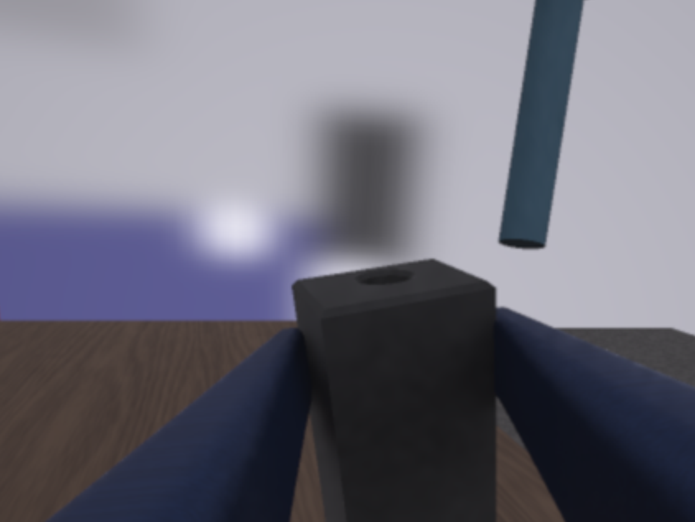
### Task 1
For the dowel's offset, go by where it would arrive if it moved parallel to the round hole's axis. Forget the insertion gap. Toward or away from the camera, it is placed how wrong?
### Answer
Too far away from the camera
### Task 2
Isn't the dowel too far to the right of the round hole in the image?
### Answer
Yes
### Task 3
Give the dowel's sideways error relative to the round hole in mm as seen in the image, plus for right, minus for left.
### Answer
+28.9 mm
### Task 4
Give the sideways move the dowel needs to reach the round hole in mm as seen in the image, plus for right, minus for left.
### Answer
-28.9 mm
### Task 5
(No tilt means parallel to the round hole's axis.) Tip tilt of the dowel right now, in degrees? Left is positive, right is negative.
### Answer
+10°
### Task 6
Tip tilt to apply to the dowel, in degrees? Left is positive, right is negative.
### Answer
-10°
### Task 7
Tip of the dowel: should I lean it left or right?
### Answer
Right.
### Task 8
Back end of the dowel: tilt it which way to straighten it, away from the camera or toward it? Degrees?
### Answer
Toward the camera, 22°
